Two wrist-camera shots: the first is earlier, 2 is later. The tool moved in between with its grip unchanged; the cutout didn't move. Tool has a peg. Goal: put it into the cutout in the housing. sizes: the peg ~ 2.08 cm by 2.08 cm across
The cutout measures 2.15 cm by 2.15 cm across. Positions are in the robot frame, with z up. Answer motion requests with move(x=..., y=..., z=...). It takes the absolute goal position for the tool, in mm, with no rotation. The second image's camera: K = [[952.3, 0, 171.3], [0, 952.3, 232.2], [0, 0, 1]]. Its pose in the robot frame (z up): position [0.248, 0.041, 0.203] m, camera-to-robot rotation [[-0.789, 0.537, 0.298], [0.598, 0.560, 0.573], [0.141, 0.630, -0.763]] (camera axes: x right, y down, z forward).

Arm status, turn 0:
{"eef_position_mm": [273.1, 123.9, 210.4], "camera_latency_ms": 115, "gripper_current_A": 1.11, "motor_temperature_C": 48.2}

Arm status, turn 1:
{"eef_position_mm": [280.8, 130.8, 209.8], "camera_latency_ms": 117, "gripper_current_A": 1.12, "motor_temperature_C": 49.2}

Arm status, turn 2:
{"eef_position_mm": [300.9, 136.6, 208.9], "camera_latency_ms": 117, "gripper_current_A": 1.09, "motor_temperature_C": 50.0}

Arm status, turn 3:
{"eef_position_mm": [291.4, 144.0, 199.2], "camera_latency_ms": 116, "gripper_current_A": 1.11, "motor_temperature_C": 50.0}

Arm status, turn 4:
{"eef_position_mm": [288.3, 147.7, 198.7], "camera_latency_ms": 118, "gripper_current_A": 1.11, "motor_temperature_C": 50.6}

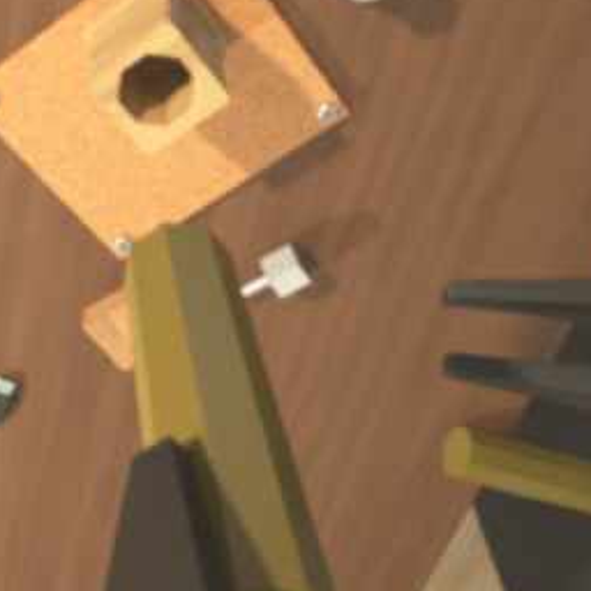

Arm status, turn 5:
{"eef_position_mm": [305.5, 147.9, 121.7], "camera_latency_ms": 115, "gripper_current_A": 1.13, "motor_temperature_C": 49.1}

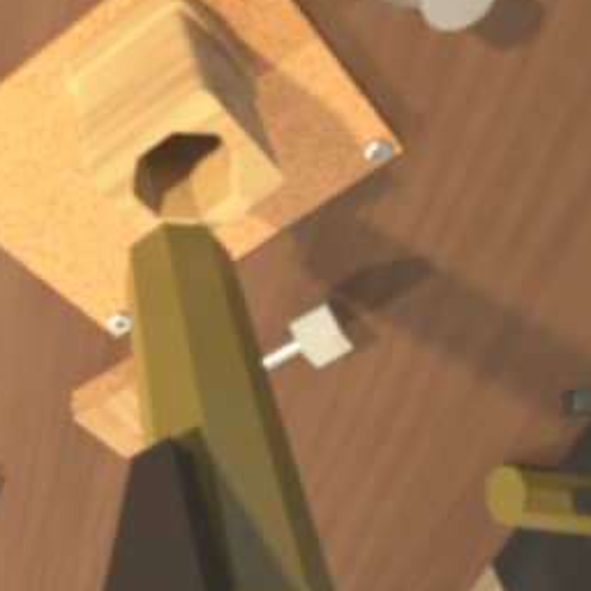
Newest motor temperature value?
49.1 C
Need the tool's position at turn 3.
[291.4, 144.0, 199.2]
